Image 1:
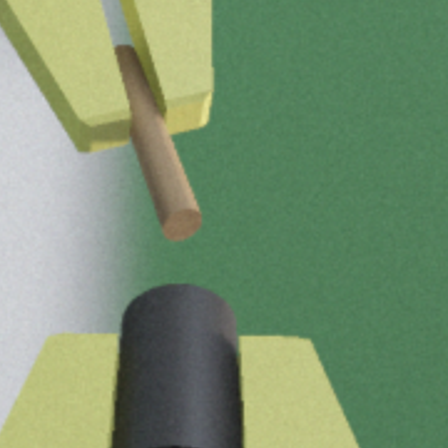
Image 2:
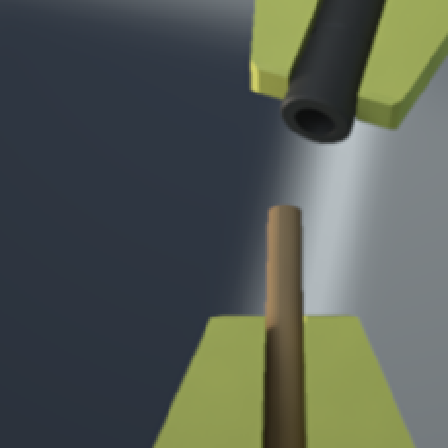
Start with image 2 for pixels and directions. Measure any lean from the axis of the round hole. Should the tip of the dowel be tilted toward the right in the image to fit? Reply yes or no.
yes
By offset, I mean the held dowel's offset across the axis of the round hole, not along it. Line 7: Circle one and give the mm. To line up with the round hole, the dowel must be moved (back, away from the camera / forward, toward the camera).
Forward, toward the camera, 3 mm
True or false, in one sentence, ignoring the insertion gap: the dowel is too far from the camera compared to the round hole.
True, it is too far from the camera.
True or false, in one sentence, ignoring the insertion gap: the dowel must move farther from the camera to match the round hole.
False, it must not move farther from the camera.
